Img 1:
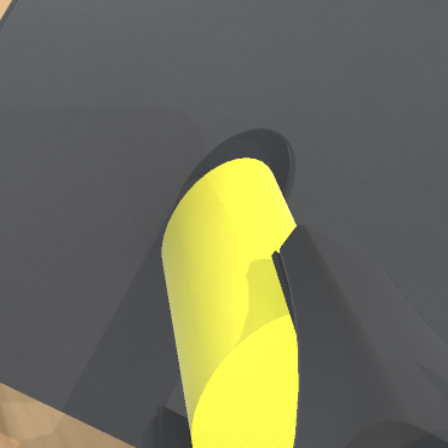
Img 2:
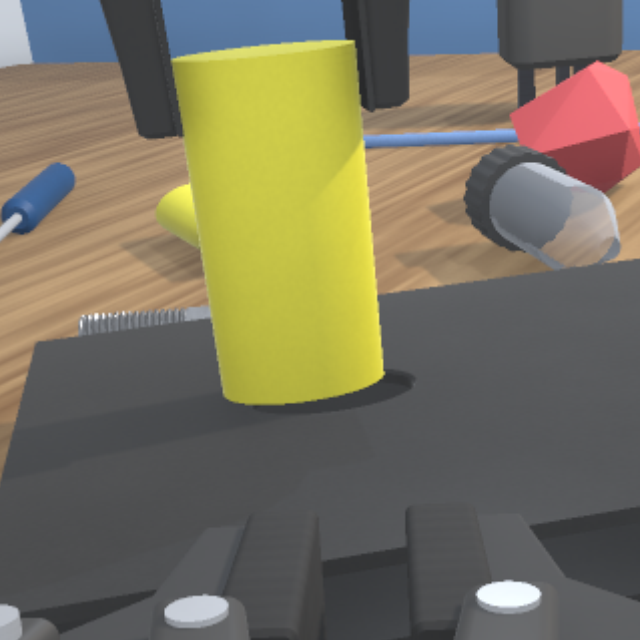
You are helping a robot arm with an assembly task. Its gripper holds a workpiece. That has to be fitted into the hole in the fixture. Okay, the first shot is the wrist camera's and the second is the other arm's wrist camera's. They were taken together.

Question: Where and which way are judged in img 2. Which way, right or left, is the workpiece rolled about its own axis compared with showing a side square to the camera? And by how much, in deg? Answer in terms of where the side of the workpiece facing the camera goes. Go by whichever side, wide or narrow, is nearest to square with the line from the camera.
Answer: Right, 5°
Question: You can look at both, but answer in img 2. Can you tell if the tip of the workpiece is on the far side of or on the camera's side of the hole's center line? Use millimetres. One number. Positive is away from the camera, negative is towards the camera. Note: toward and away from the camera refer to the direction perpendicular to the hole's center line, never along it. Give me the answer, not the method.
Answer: -0.2
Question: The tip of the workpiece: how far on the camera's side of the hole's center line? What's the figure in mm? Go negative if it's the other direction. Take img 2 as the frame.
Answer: +0.2
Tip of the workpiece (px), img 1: (218,223)
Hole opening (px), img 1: (232,199)
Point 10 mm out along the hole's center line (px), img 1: (242,228)
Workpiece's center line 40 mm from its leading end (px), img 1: (262,373)
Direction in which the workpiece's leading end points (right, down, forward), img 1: [-0.10, -0.37, 0.93]
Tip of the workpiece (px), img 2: (304,383)
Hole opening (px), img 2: (332,390)
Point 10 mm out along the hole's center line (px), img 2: (324,323)
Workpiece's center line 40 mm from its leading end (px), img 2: (268,86)
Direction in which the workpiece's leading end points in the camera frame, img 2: [0.08, 0.89, 0.45]
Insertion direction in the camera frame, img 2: [0.08, 0.89, 0.45]
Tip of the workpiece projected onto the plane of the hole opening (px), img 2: (305,393)
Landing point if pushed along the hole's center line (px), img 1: (217,218)
